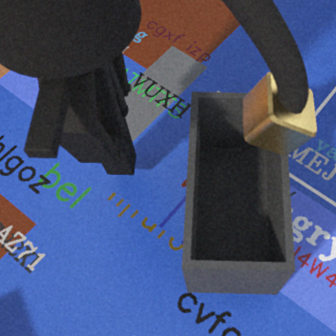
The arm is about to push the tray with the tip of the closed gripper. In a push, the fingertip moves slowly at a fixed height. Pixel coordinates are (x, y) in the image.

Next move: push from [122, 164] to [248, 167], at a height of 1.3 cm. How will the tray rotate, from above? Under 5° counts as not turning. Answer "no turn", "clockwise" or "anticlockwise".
clockwise
